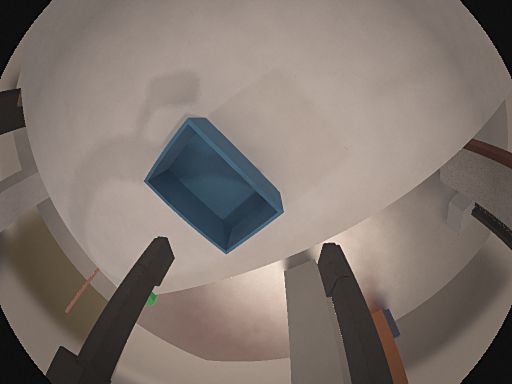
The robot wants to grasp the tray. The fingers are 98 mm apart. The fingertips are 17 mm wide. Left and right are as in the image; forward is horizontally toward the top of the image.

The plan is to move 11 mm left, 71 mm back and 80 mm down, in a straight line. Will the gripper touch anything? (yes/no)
no

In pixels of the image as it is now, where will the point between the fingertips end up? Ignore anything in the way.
[243, 250]

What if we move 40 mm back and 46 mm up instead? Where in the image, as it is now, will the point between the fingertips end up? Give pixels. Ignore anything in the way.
[238, 345]

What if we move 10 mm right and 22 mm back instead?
[258, 277]
